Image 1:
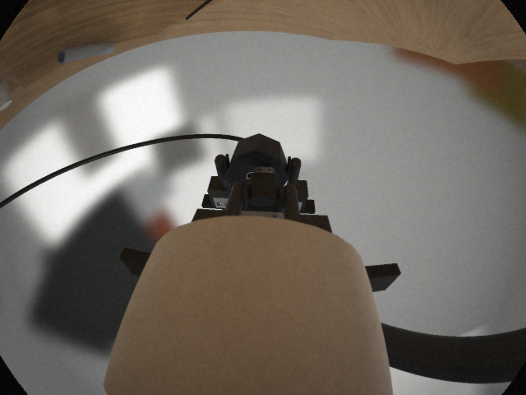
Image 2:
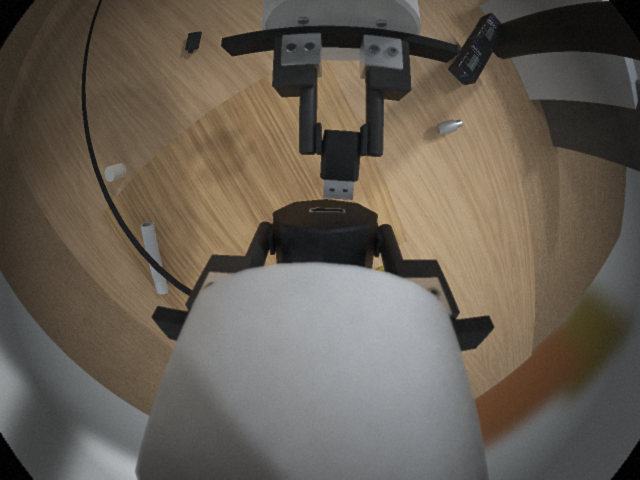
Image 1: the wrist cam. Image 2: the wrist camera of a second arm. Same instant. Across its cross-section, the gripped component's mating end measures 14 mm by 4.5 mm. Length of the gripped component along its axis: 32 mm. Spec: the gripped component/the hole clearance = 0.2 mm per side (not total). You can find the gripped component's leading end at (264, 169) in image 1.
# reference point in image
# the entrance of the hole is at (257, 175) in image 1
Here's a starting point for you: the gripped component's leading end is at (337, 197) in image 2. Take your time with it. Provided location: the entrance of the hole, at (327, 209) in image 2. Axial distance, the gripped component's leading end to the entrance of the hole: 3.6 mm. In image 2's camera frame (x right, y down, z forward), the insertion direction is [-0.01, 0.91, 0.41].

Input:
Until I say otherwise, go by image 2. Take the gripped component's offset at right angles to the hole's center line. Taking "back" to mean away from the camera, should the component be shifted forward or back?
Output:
forward

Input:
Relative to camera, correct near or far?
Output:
Near

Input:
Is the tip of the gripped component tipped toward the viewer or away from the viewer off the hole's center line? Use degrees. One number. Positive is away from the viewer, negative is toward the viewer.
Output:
0
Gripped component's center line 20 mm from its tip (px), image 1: (264, 187)
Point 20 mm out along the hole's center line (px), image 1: (255, 193)
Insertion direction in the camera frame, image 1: [0.04, -0.67, 0.74]
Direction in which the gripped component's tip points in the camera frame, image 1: [0.00, -0.68, 0.74]
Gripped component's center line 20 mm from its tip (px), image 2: (340, 156)
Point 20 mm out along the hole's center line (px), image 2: (327, 165)
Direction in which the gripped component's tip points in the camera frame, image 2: [-0.05, 0.91, 0.42]
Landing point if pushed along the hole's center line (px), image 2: (337, 205)
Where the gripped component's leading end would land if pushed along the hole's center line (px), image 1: (264, 166)

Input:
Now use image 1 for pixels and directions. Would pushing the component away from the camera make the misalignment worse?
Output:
No

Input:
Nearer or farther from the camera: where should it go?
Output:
farther

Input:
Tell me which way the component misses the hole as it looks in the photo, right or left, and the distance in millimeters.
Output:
Right, 4.3 millimeters
